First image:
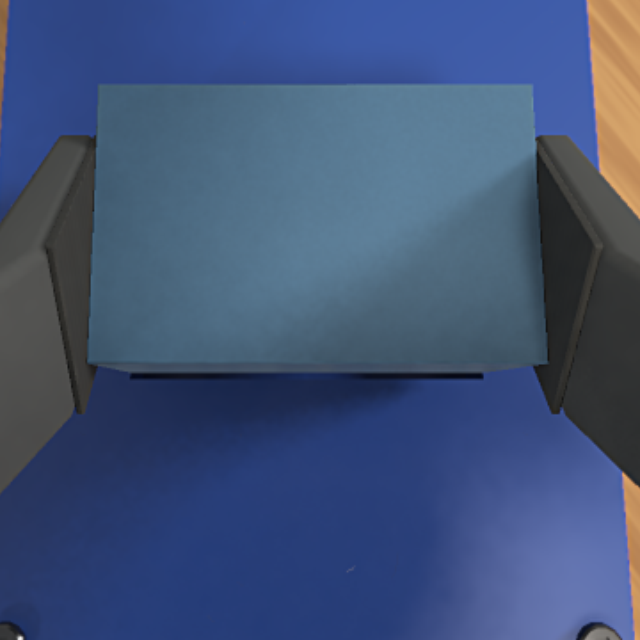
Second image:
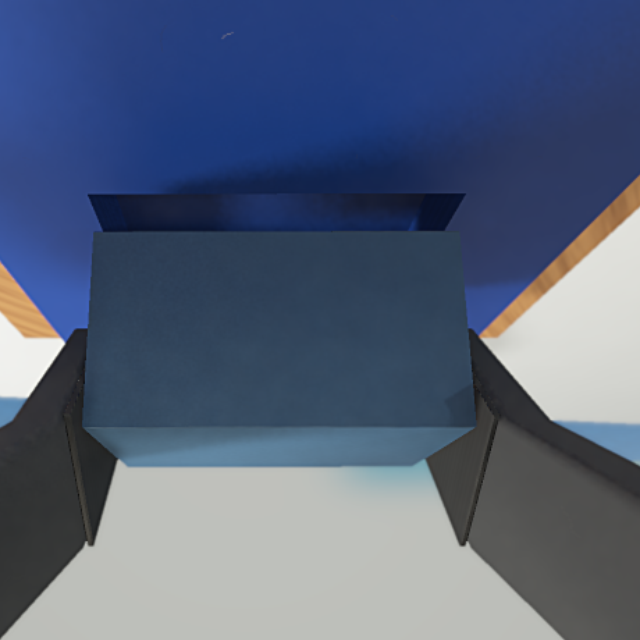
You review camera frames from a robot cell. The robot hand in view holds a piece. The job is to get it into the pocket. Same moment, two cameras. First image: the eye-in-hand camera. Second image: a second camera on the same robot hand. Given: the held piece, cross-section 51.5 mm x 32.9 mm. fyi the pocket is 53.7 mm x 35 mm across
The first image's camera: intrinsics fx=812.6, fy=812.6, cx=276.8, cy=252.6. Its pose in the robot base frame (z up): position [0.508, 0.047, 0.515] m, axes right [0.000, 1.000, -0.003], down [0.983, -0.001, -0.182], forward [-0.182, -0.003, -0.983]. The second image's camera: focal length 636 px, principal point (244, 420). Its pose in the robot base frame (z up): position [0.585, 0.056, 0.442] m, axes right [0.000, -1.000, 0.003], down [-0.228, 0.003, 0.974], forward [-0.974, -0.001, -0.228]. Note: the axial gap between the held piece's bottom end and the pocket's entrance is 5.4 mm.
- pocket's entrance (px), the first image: (305, 265)
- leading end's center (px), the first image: (307, 261)
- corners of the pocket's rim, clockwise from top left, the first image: (137, 157), (473, 157), (483, 379), (130, 379)
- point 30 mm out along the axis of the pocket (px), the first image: (313, 223)
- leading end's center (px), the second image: (271, 282)
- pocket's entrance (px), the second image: (271, 253)
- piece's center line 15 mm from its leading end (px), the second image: (272, 368)
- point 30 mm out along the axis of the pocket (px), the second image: (274, 427)
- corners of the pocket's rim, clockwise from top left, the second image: (87, 194), (466, 193), (405, 296), (130, 297)
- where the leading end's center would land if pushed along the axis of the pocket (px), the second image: (271, 252)
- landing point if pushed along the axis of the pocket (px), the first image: (306, 267)
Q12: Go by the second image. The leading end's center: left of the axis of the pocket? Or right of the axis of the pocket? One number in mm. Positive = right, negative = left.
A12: -0.1
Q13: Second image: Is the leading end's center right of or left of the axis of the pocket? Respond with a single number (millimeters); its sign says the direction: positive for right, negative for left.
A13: -0.1
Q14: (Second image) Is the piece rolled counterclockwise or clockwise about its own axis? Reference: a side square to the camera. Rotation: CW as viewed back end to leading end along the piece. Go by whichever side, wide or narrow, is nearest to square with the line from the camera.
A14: clockwise
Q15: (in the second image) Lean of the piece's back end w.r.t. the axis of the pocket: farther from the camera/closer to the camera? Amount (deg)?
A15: 0 deg
